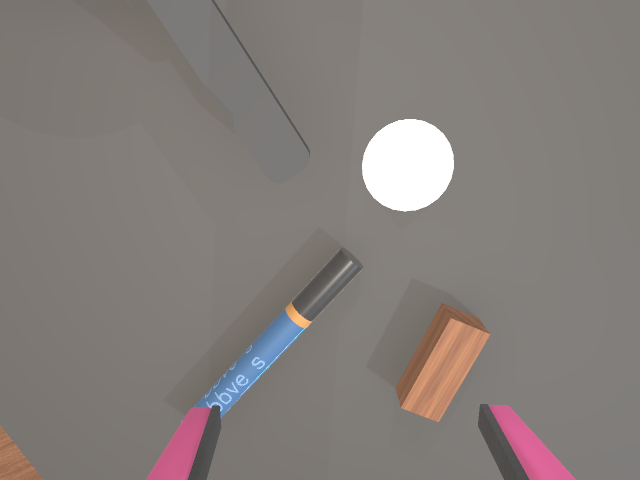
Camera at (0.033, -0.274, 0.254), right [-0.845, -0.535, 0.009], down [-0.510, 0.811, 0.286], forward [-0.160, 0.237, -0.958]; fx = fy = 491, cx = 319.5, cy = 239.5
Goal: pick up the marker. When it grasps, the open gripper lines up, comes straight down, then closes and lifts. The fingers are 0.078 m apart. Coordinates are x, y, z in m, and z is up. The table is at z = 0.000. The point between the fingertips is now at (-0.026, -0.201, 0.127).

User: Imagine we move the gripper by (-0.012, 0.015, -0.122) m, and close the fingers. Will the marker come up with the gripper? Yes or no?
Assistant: Yes

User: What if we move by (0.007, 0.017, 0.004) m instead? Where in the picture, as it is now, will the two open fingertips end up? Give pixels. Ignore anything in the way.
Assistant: (171, 453) and (429, 451)

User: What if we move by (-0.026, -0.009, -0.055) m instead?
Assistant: (312, 345) and (500, 344)

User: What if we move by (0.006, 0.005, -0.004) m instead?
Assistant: (199, 411) and (451, 410)

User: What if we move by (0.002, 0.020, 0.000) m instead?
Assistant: (182, 459) and (433, 457)
